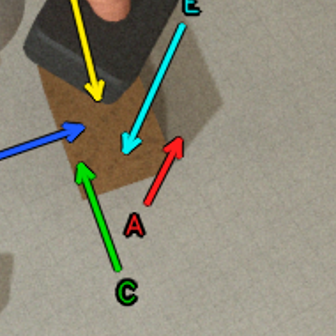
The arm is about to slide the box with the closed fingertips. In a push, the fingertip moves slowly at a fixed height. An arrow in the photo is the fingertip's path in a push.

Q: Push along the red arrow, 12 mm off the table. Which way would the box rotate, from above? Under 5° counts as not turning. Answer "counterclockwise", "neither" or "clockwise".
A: counterclockwise
